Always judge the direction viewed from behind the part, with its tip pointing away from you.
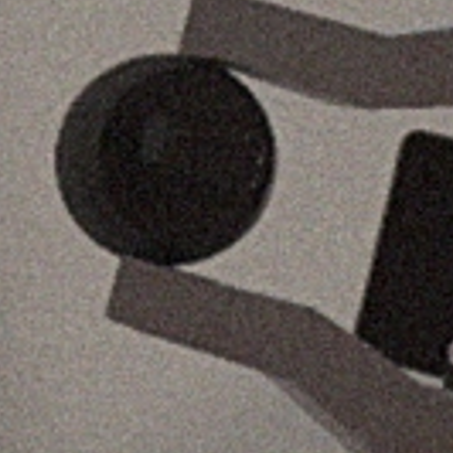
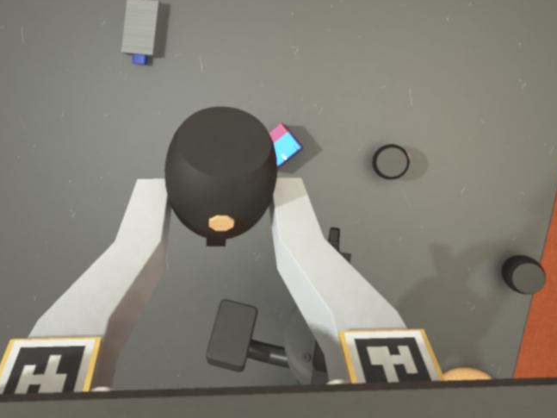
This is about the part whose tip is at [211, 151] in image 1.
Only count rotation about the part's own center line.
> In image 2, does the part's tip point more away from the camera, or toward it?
away
